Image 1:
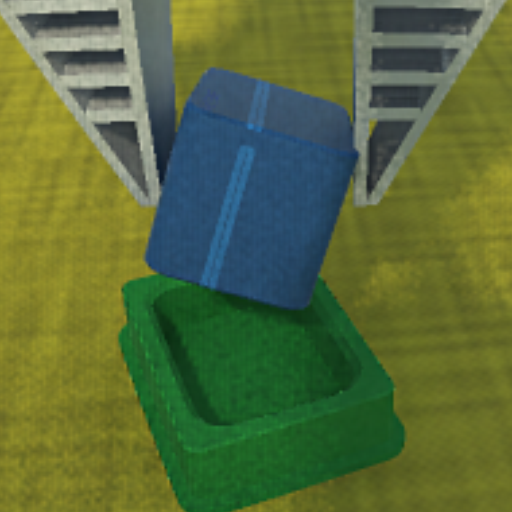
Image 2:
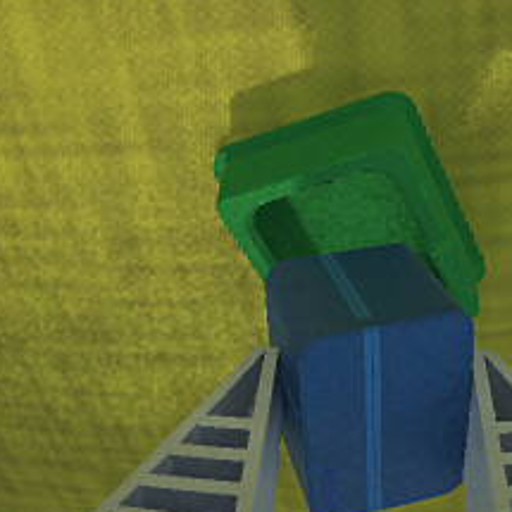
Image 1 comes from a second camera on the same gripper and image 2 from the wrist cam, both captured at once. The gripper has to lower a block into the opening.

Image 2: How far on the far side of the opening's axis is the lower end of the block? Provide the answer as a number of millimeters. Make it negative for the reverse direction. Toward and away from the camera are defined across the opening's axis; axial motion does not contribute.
1

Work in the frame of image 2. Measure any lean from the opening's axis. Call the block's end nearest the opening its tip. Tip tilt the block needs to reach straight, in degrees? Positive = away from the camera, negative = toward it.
-16.6°

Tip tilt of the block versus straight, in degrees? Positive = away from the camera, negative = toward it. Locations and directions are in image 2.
+16.6°

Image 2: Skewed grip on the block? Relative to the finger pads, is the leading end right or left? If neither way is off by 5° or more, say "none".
left

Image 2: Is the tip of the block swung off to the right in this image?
No.

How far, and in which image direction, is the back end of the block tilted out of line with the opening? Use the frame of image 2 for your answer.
17.3° to the right

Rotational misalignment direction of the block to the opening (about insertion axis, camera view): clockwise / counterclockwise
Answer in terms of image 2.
clockwise

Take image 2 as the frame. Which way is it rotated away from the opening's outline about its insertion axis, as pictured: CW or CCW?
CW

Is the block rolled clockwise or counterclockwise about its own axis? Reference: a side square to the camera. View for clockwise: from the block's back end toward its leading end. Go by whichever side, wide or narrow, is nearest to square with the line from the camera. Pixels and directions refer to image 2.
clockwise
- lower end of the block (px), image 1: [232, 250]
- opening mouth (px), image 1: [247, 332]
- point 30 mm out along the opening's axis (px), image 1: [234, 156]
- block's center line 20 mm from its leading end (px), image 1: [273, 113]
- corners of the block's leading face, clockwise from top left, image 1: [173, 198], [303, 235], [305, 314], [143, 270]
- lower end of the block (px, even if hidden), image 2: [343, 341]
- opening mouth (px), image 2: [353, 265]
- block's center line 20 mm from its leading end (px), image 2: [387, 421]
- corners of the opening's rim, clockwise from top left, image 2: [242, 213], [385, 169], [455, 309], [326, 344]
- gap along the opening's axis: 16 mm
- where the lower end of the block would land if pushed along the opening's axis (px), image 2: [346, 269]
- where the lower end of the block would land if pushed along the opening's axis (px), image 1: [239, 336]
